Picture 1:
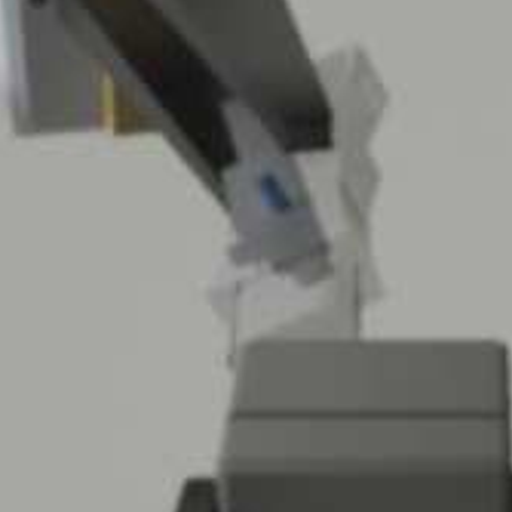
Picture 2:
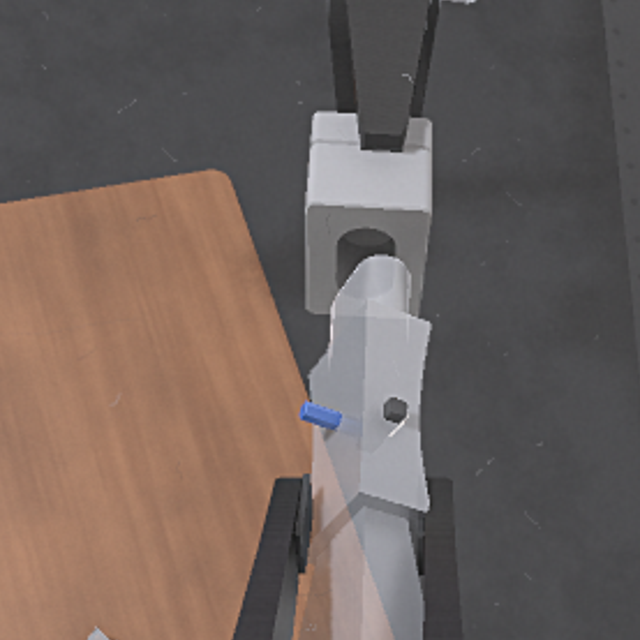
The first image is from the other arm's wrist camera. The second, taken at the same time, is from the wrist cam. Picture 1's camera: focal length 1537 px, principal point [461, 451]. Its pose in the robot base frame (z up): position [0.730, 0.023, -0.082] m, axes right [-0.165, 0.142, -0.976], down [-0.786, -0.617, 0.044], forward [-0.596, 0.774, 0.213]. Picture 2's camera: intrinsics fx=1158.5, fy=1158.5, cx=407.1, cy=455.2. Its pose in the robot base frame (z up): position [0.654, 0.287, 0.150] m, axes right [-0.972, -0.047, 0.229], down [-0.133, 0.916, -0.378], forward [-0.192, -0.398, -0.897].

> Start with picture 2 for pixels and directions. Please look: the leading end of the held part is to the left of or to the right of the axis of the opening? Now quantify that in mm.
right, 1.0 mm

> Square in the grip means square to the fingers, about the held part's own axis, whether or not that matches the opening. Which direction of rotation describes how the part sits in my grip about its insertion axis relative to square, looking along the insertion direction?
Clockwise

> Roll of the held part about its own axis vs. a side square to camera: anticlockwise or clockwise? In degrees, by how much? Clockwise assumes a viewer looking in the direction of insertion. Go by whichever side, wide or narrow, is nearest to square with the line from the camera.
clockwise, 26°

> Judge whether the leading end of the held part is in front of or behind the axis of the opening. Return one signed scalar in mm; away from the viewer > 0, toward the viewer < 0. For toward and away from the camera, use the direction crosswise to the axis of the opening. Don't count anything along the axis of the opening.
-11.5

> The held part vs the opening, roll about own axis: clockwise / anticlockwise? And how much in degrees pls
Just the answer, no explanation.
clockwise, 25°

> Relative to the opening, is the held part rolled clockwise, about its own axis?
yes

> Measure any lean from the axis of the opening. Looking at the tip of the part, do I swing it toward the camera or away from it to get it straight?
Toward

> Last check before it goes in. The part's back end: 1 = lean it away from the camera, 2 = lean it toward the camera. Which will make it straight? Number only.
1
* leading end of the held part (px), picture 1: [293, 352]
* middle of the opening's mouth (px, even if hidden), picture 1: [377, 416]
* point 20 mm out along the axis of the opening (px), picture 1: [384, 326]
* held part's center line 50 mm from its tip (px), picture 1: [302, 172]
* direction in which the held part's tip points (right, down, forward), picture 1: [0.06, 0.60, -0.80]
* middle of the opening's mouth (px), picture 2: [365, 265]
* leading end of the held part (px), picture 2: [370, 288]
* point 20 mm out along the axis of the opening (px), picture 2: [361, 351]
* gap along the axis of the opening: 15.1 mm
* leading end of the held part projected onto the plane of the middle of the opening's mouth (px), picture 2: [373, 222]
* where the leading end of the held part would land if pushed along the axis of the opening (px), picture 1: [282, 422]

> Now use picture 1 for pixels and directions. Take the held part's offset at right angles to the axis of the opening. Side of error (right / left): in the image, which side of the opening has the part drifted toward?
Left

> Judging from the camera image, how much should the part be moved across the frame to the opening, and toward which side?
11.3 mm toward the right
